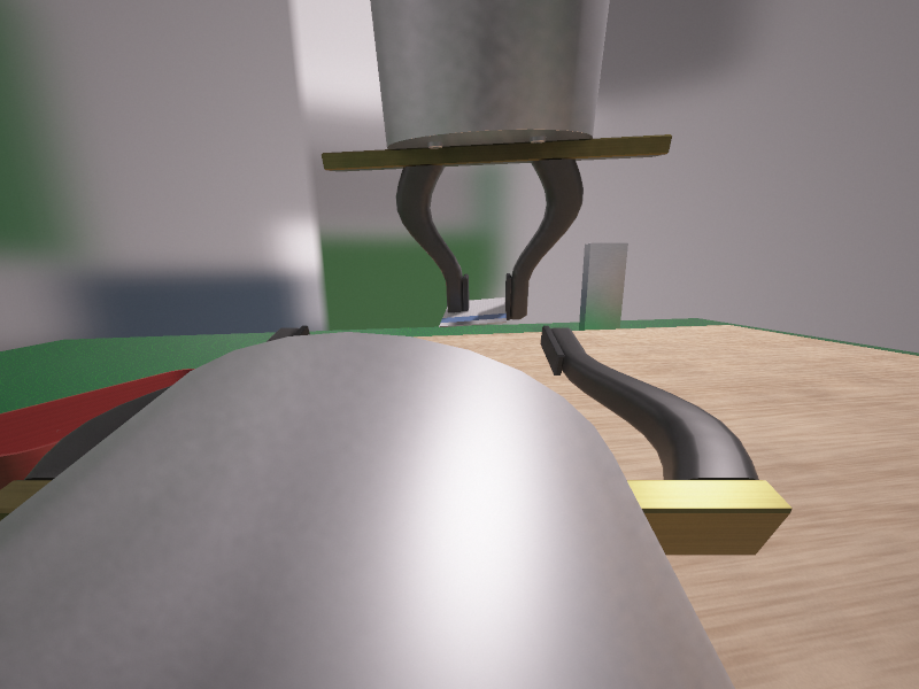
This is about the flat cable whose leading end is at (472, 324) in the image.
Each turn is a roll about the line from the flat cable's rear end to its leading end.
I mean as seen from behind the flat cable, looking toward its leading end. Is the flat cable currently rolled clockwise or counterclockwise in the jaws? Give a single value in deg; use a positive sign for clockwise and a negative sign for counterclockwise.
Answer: 5

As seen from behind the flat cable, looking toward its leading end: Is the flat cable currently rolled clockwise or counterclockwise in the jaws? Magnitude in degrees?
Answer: Clockwise, 5 degrees

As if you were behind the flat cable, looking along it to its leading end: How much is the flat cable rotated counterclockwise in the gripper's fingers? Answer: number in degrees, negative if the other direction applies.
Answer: -5

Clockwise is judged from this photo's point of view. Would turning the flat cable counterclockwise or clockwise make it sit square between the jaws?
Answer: Clockwise
